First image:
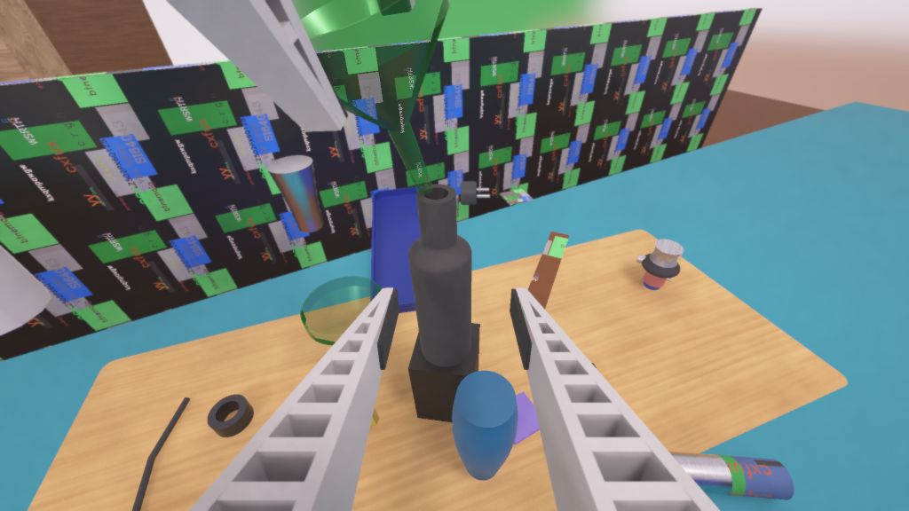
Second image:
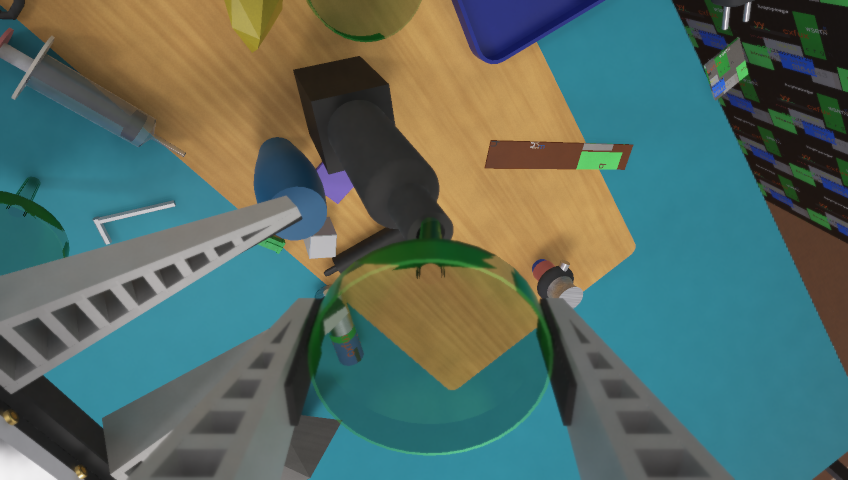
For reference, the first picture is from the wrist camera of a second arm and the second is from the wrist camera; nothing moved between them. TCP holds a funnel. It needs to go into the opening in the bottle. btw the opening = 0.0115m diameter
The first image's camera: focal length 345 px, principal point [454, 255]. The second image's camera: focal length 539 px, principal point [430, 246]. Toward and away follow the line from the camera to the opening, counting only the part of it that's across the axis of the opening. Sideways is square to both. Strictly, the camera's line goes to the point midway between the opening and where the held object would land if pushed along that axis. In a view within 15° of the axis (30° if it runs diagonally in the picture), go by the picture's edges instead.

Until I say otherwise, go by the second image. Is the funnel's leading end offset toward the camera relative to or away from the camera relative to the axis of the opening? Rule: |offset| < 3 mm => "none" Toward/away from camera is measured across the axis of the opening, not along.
toward

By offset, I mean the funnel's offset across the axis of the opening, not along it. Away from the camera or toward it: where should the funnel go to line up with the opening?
Away from it

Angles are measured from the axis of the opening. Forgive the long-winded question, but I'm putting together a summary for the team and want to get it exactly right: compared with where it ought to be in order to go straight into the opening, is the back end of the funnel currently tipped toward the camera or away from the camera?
Toward

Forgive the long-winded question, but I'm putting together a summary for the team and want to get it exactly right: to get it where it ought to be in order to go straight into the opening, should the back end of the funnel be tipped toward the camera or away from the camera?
Away

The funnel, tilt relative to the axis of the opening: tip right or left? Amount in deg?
14 deg right

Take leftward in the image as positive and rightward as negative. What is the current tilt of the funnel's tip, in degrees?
-14°
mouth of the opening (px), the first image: [436, 193]
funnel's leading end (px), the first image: [425, 189]
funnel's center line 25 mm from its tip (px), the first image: [407, 145]
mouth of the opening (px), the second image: [430, 234]
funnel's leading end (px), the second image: [430, 226]
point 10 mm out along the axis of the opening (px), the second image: [440, 248]
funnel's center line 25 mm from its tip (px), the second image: [430, 258]
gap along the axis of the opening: 0.2 cm
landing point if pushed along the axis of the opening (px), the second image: [428, 223]
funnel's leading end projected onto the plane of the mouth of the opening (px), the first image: [425, 193]
